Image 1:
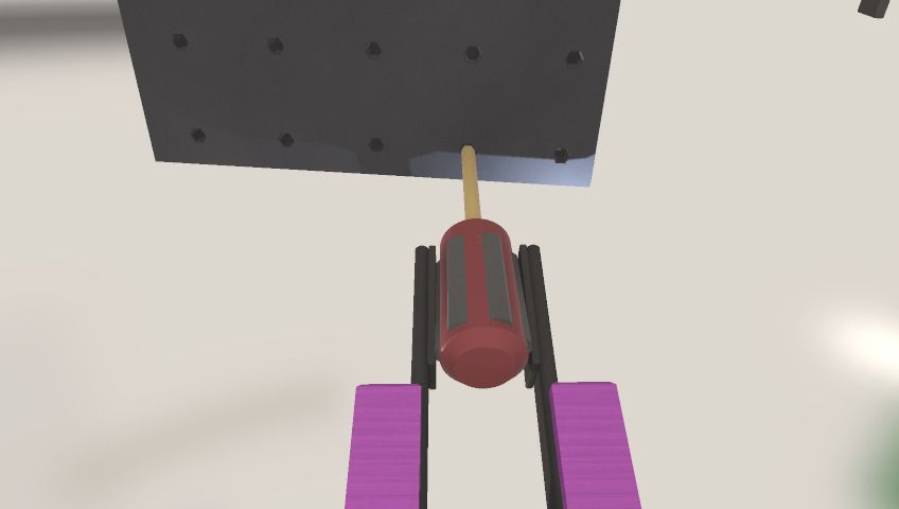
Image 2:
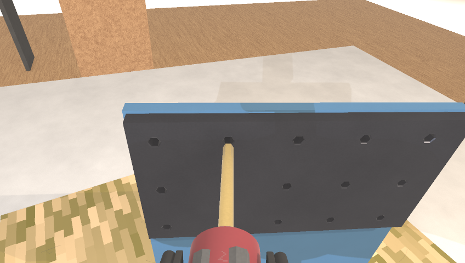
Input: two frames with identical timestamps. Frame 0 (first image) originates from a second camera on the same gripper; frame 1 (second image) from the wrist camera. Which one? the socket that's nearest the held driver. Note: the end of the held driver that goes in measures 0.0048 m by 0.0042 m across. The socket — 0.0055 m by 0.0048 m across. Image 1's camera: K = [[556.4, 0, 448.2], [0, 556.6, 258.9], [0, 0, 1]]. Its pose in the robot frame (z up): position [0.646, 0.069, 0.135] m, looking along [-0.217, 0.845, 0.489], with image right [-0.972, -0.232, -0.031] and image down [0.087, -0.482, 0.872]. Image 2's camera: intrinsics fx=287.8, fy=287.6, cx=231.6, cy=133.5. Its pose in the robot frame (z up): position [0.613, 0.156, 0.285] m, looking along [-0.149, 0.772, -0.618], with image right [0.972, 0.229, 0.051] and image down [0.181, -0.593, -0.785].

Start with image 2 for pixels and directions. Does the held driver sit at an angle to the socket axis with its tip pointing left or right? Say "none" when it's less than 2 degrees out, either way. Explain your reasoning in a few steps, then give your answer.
Tip at (228, 147)
50 mm back along its center line: (225, 231)
If it were straight, that would be at (239, 248)
The difference has a component of 11.8 px left
At about 3.17 px/mm, that's 11.8 / 3.17 = 3.7 mm
Its tail end leans asin(3.7 / 50) = 4° that way, so its tip points right
Answer: Right
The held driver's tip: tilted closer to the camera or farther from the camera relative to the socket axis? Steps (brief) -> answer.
If it were straight, the held driver would be seen about 41° from end-on
It's seen about 31° from end-on
Its tail end leans 41 - 31 = 10° closer to the camera, so its tip points farther from the camera
Answer: Farther
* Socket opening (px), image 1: (467, 150)
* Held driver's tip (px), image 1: (467, 150)
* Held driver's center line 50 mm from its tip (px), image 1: (474, 232)
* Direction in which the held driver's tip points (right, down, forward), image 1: [-0.01, -0.63, 0.78]
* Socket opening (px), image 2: (228, 141)
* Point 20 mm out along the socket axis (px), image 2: (231, 172)
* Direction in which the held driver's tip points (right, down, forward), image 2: [0.00, -0.48, 0.88]
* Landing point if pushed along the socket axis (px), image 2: (227, 143)
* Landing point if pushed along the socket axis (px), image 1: (468, 148)
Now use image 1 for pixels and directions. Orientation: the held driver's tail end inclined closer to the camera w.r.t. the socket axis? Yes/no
No
